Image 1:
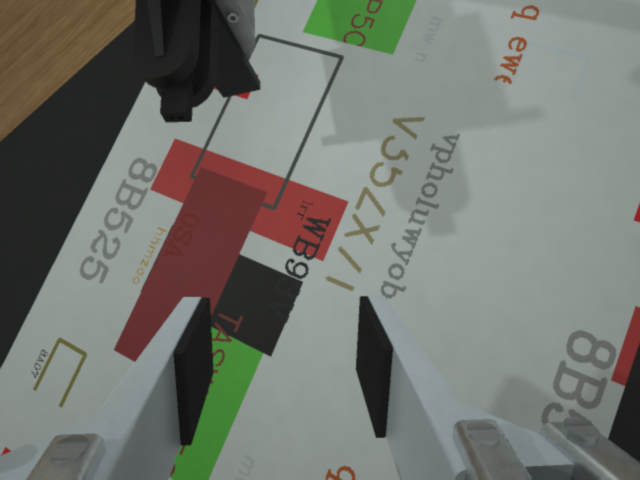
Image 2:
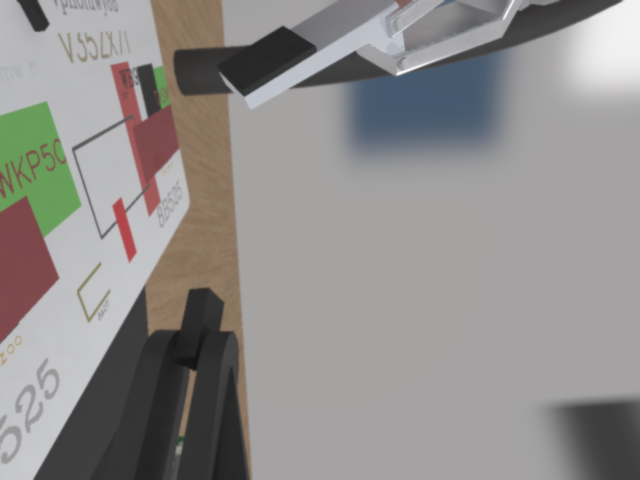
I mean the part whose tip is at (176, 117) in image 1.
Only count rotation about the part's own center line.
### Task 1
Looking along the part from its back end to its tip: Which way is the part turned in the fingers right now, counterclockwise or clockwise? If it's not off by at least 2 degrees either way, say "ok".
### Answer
Counterclockwise

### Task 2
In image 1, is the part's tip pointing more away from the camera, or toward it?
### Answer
Toward

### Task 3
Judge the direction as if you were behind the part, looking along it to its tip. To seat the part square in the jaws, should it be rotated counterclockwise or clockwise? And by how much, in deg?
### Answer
Clockwise, 15 degrees

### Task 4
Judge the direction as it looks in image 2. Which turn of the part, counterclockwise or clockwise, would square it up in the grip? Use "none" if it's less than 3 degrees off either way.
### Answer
Clockwise
